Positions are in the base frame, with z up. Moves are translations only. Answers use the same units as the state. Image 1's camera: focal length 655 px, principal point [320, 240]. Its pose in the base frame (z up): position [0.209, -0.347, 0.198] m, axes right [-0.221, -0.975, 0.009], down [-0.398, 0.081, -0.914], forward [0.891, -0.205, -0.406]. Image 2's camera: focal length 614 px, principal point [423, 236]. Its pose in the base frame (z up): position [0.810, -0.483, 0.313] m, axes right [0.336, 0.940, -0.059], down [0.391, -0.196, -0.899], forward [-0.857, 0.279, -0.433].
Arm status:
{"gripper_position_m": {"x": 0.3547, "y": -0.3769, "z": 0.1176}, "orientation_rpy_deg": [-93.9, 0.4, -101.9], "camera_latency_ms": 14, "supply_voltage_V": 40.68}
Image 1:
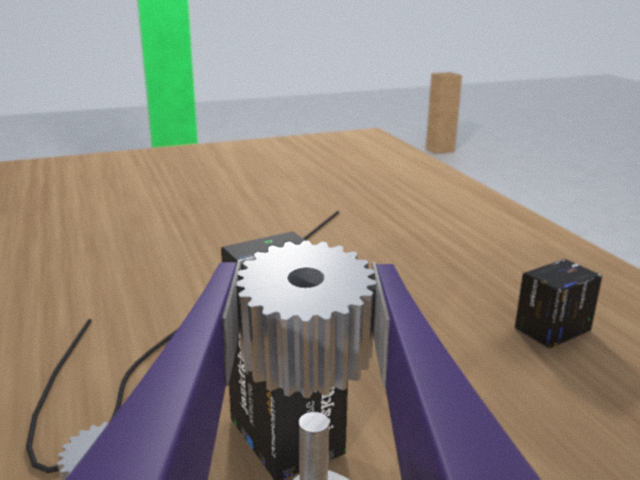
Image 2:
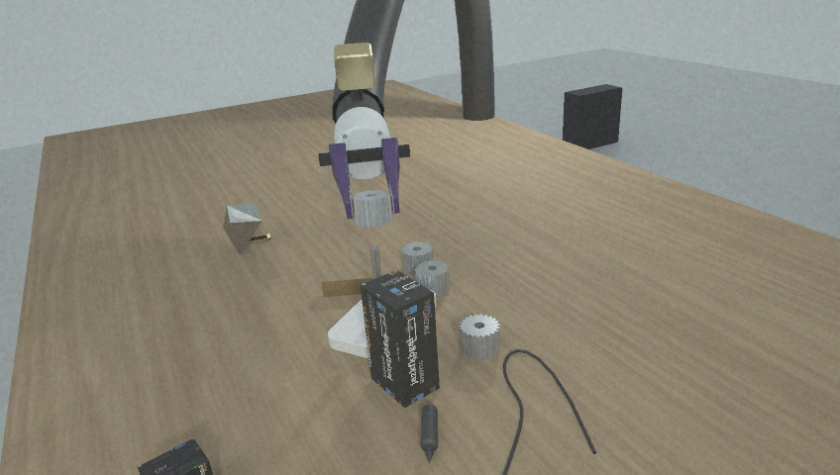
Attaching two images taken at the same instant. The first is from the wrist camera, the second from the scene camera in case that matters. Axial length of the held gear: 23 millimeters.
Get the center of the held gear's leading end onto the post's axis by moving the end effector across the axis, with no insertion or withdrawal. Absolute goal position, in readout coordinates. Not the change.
{"x": 0.3554, "y": -0.3791, "z": 0.1176}

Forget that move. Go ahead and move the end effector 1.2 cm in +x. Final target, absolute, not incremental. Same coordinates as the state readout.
{"x": 0.3667, "y": -0.3769, "z": 0.1176}
